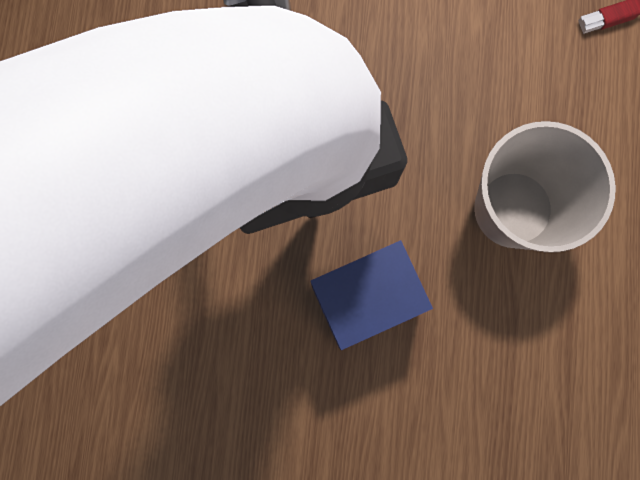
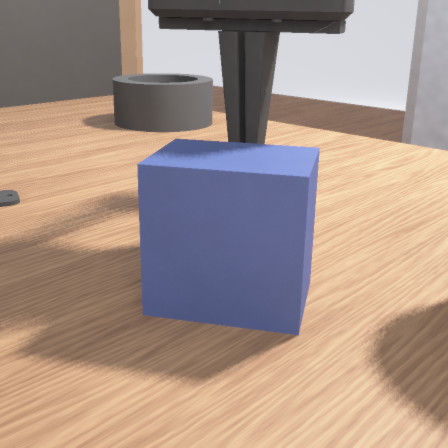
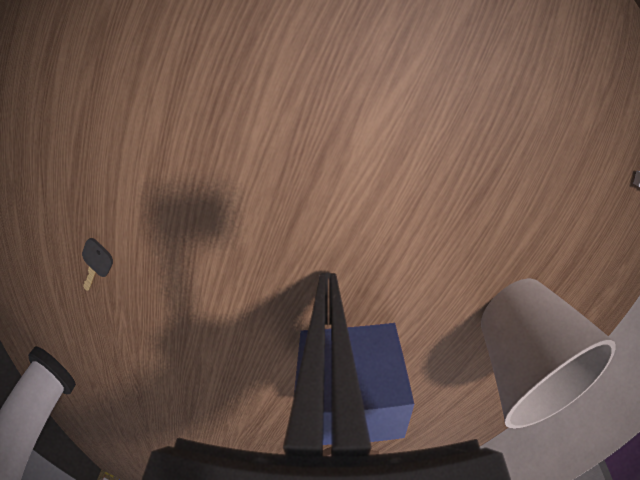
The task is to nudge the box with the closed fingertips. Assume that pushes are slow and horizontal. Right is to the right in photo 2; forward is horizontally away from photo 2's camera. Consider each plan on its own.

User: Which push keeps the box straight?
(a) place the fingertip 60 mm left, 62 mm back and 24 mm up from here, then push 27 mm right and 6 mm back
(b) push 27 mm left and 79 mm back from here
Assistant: (a)

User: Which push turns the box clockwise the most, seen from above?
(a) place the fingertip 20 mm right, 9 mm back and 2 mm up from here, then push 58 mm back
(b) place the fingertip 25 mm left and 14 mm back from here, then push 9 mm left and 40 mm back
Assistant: (a)

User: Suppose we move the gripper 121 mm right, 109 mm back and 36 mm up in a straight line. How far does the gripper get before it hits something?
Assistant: About 107 mm
